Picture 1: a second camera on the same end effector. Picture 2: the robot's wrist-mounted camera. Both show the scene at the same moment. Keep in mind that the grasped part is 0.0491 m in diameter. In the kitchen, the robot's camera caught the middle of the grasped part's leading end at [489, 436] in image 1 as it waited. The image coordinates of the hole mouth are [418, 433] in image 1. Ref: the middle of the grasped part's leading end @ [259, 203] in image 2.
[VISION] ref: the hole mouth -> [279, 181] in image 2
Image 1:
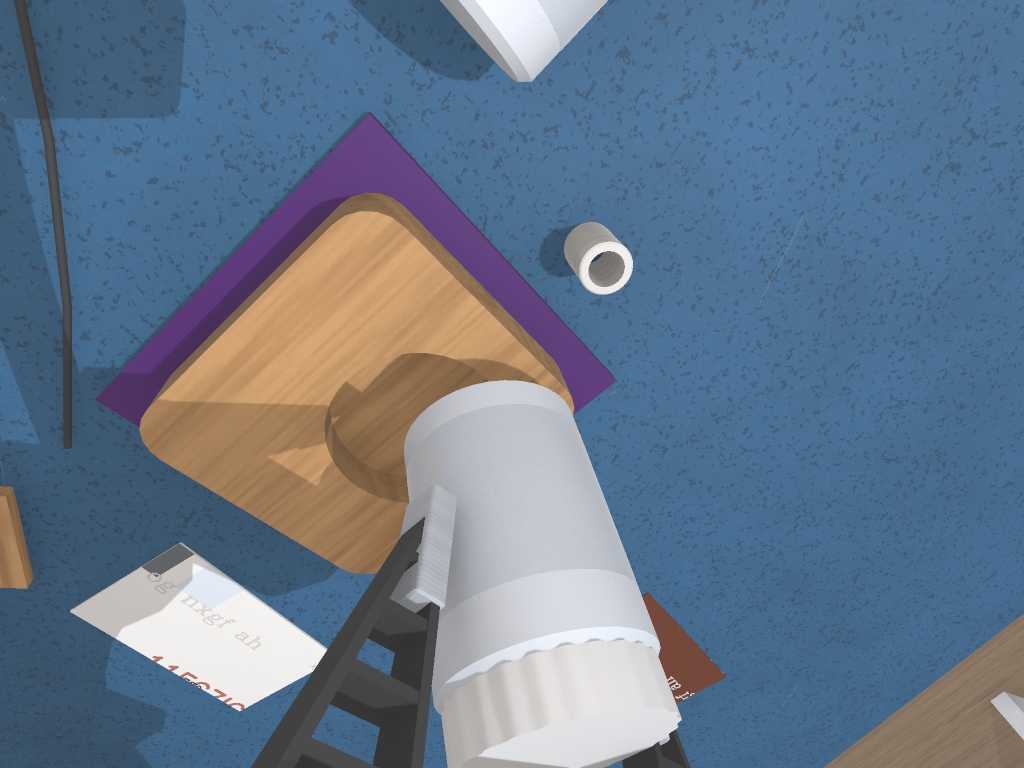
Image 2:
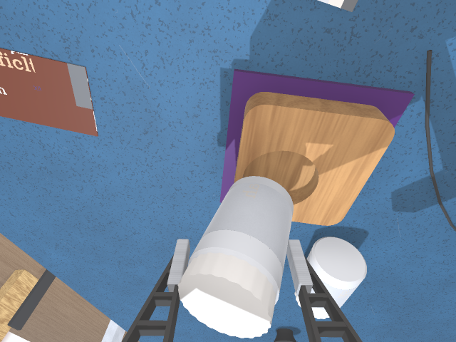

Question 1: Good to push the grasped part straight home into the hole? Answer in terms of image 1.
Not yet. Tilt the grasped part's rear end 4° left and 15° closer to the camera, pivoting on its leading end. Move the grasped part 20.3 mm left. Then guide it straight in.
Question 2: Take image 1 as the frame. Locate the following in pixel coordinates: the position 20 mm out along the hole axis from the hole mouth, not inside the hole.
[419, 476]
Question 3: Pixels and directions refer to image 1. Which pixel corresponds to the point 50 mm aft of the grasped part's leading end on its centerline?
[529, 600]
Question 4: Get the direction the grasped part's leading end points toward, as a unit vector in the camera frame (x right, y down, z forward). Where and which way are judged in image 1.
[-0.21, -0.70, 0.68]
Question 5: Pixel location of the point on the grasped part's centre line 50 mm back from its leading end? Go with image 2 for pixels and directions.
[240, 255]
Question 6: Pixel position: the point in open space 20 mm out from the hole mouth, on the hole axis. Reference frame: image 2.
[281, 201]
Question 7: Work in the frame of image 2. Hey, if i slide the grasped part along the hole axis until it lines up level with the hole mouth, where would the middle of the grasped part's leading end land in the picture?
[259, 195]
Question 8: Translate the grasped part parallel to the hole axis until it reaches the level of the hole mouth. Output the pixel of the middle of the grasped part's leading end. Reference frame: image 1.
[486, 421]
